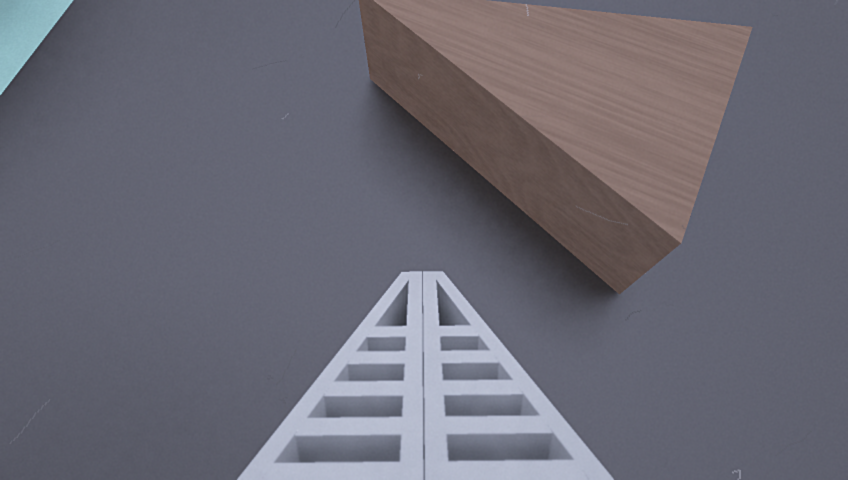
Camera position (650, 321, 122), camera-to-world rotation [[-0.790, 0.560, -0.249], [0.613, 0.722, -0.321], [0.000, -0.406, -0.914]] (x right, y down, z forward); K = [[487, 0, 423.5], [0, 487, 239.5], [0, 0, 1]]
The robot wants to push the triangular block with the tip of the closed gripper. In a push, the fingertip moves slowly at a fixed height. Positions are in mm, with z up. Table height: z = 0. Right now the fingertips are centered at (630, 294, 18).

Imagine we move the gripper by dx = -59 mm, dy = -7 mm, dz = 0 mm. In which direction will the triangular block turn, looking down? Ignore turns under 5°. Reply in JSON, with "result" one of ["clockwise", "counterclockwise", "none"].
{"result": "counterclockwise"}
